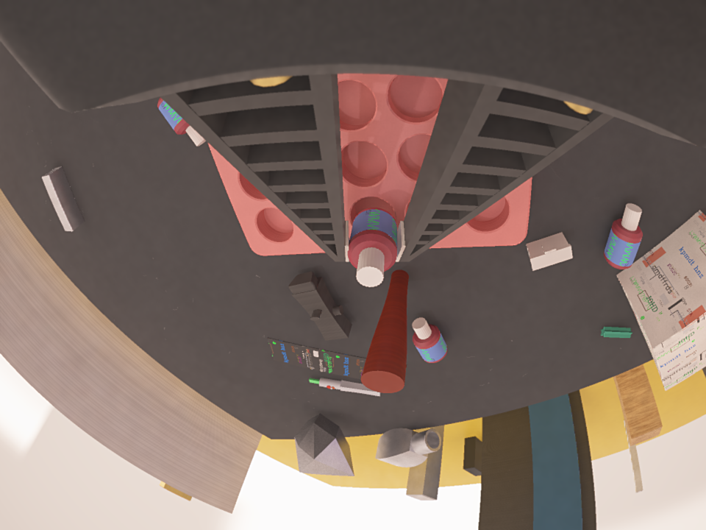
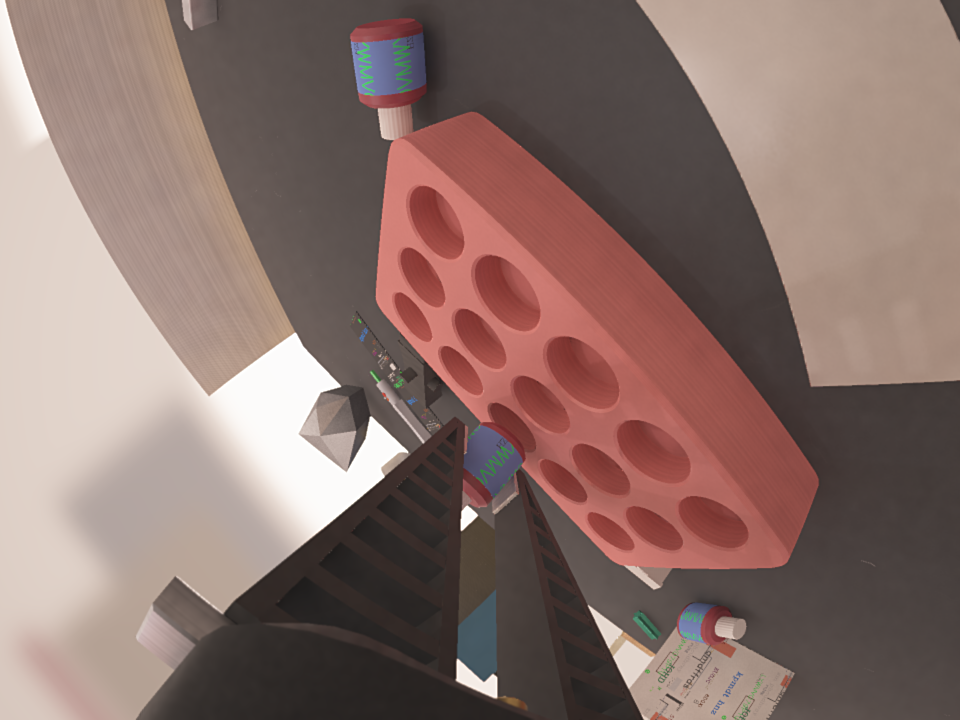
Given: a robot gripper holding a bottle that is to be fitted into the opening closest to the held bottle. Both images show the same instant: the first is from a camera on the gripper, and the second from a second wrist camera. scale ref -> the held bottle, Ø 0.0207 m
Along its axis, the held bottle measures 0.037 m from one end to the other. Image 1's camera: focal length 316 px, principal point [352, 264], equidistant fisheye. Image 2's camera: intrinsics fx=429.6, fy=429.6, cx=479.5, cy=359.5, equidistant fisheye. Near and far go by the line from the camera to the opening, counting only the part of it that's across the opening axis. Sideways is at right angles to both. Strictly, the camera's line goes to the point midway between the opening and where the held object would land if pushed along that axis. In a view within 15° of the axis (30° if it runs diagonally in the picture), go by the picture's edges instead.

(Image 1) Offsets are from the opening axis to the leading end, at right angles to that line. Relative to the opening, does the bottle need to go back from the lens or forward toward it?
Forward toward the lens, 0.9 mm.

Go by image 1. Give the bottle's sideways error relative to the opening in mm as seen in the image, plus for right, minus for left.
+2.1 mm

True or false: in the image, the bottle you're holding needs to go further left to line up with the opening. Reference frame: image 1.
True

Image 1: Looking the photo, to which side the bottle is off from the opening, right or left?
Right

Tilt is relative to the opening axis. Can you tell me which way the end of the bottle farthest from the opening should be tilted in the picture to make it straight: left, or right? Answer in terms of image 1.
Left

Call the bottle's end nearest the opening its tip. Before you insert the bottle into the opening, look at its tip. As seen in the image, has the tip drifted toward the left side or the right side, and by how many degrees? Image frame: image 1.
The left side, 6 degrees
